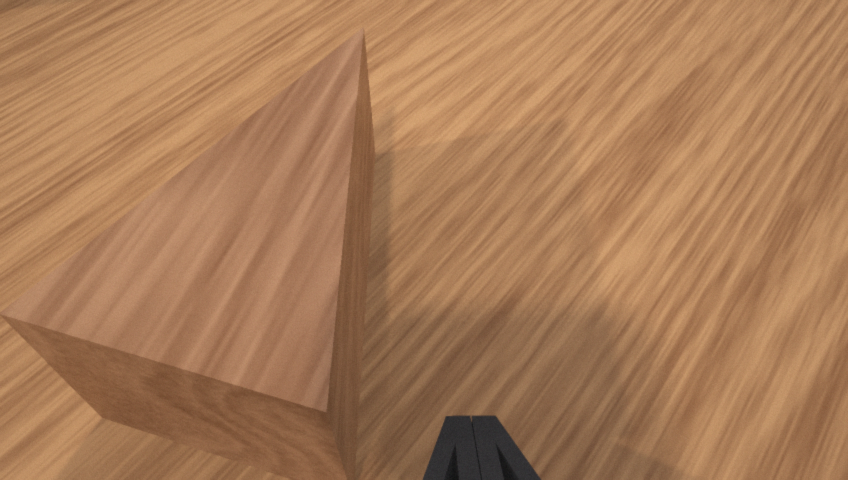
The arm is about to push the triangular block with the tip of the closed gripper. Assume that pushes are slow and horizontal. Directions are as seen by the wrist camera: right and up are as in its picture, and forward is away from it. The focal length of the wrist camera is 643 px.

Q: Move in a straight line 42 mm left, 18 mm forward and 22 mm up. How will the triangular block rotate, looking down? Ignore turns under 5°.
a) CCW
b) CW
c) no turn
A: b

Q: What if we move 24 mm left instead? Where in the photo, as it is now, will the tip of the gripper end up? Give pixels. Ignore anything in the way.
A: (338, 445)
